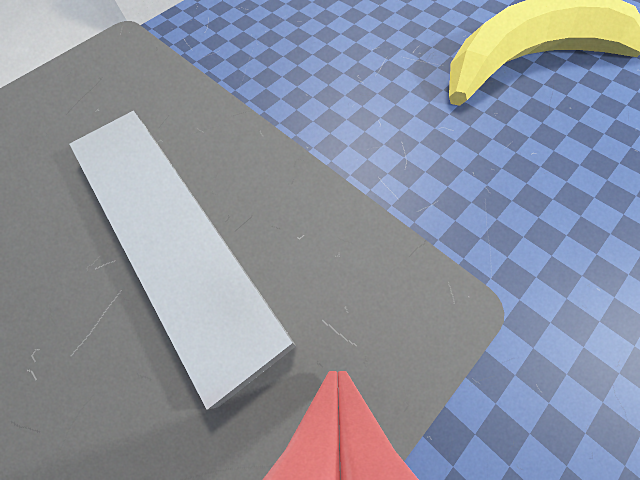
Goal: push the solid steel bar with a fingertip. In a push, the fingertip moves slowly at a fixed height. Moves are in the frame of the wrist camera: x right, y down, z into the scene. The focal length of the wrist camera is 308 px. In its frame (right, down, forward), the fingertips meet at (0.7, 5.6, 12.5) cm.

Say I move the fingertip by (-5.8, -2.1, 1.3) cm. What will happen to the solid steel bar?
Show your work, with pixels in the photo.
The push goes from (337, 378) to (206, 318).
In the photo, it goes mostly left.
The center of mass is at (168, 232).
The push's line passes below the center of mass.
Pushing left, below the center of mass, turns it clockwise.
Answer: It slides, and turns clockwise by about 10° (seen from above).
